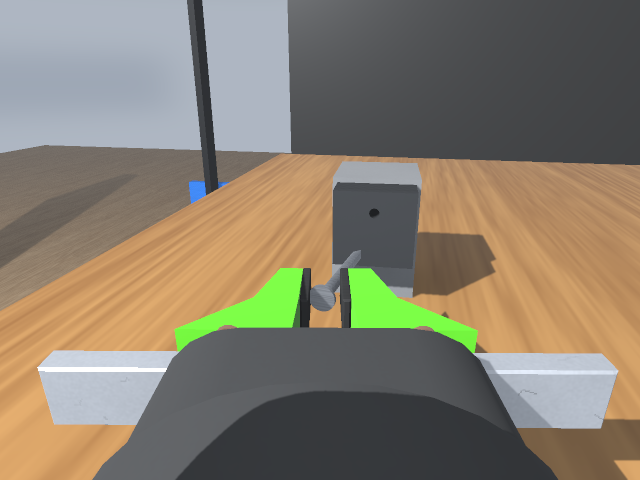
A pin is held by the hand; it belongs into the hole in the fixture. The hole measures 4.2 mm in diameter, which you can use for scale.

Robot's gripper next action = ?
Tilt the pin's rear end 12° right, pivoting on its tip. Move the pin 3 mm right and 3 mm closer to the camera. Then push it straight in.

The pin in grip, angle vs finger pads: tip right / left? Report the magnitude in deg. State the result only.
20° right

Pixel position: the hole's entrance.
[374, 213]

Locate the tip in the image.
[360, 250]

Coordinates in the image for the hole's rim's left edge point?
[369, 212]

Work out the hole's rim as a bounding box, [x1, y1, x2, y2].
[369, 208, 379, 218]

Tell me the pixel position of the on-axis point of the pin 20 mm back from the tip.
[342, 273]

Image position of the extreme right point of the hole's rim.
[379, 214]

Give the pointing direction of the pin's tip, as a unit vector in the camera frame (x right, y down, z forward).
[0.36, -0.32, 0.88]

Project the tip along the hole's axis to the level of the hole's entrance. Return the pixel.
[366, 219]
